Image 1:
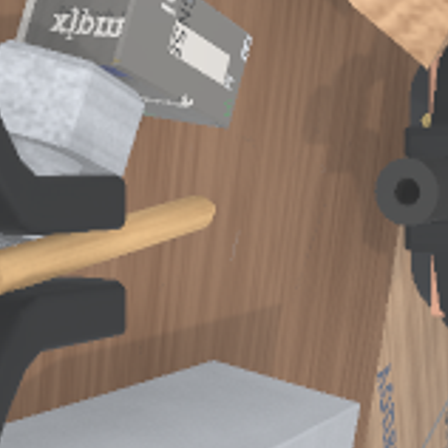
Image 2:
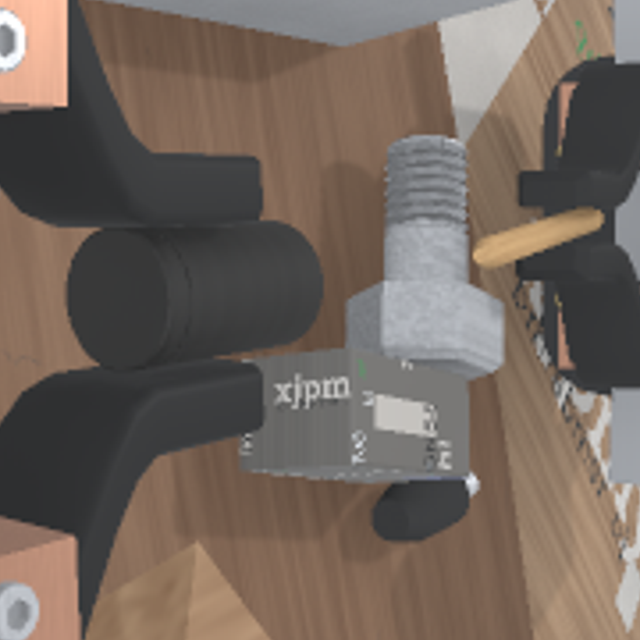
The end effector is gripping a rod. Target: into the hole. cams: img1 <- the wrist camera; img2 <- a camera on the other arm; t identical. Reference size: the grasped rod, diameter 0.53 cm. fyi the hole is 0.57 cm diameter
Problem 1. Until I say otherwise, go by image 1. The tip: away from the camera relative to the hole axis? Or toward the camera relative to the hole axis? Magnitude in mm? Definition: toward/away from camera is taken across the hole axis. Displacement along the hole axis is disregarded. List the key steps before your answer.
Image 1: tip at (209, 208), hole at (406, 191)
Image 2: tip at (479, 256), hole at (271, 283)
Let g be the gap along the axis, d the offset away from image 1's camera, and s the offset downward in image 1
s ≈ -0.8 mm
In image 1 it looks 31.0 mm out along the axis: 0.35 g + 0.94 d = 31.0
In image 2 it looks 34.4 mm out along the axis: 0.59 g - 0.78 d + 0.18 s = 34.4
Solving: g = 68.5 mm, d = 7.5 mm
Final answer: 7.5 mm away
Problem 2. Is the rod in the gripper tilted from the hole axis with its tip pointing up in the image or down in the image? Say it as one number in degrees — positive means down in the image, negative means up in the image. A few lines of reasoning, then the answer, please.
Tip at (209, 208)
30 mm back along its center line: (90, 244)
If it were straight, that would be at (89, 220)
The difference has a component of 23.8 px down in the image
At about 7.51 px/mm, that's 23.8 / 7.51 = 3.2 mm
Its tail end leans asin(3.2 / 30) = 6° that way, so its tip points up in the image
Final answer: -6
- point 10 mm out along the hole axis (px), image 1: (389, 193)
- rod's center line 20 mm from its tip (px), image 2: (529, 239)
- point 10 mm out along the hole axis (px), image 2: (319, 278)
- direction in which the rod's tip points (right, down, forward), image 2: [-0.55, 0.12, -0.82]
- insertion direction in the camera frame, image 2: [-0.56, 0.02, -0.83]
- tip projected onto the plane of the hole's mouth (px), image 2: (220, 281)
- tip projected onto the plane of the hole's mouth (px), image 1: (374, 191)
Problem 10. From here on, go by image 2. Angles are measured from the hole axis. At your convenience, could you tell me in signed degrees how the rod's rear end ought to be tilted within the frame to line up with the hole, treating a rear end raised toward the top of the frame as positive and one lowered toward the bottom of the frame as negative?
-6°
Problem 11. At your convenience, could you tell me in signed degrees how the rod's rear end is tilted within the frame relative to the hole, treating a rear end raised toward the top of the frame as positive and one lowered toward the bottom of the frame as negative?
+6°
